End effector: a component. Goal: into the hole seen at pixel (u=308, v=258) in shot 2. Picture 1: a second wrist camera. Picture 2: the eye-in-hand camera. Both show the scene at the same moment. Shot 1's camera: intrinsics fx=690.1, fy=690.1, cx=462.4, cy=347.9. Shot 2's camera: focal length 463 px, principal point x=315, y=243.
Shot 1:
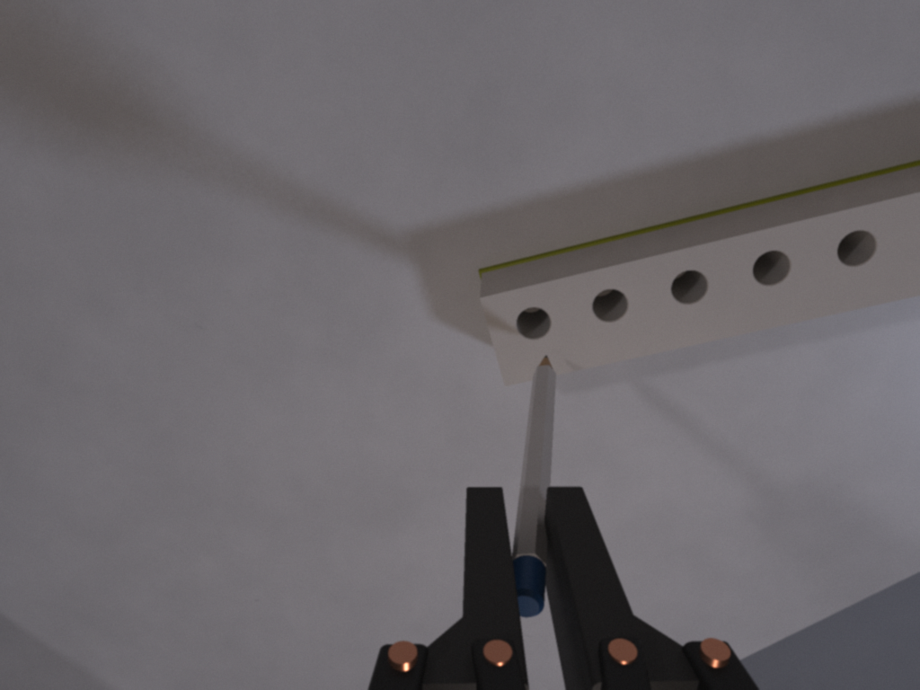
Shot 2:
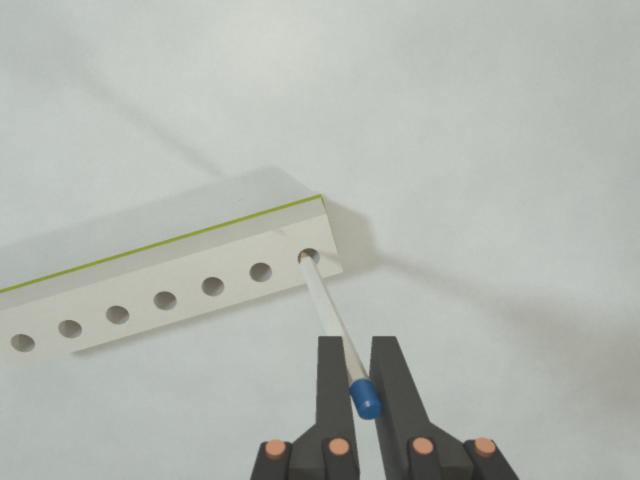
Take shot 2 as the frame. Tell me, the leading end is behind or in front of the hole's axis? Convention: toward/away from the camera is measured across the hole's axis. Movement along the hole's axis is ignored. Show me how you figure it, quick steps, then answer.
Shot 2: leading end at x=301, y=251, hole at x=308, y=258
Shot 1: leading end at x=546, y=356, hole at x=533, y=323
Let g be the gap along the axis, d the offset away from shot 2's camera, and s the offset to the right in shot 2
s ≈ -2.9 mm
In shot 2 it looks -4.4 mm out along the axis: 0.45 g + 0.89 d + 0.01 s = -4.4
In shot 1 it looks 11.9 mm out along the axis: 0.39 g - 0.92 d + 0.02 s = 11.9
Solving: g = 8.7 mm, d = -9.3 mm
Answer: In front

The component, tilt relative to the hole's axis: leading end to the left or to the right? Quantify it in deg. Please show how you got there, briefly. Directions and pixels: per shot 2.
Leading end at x=301, y=251
50 mm back along its center line: x=322, y=299
If it were straight, that would be at x=311, y=301
The difference has a component of 11.3 px to the right
At about 2.35 px/mm, that's 11.3 / 2.35 = 4.8 mm
Its tail end leans asin(4.8 / 50) = 6° that way, so its leading end points to the left
Answer: Left, 6 degrees

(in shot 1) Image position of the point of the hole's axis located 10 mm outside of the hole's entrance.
x=534, y=334

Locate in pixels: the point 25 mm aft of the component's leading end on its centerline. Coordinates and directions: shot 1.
x=543, y=390

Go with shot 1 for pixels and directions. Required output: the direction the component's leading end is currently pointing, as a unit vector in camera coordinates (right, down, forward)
[0.14, -0.42, 0.90]

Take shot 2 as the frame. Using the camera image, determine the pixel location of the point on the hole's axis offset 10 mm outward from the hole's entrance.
x=310, y=266

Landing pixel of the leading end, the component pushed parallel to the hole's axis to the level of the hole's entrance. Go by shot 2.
x=300, y=244

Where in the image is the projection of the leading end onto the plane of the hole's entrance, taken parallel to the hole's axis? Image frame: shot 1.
x=544, y=345
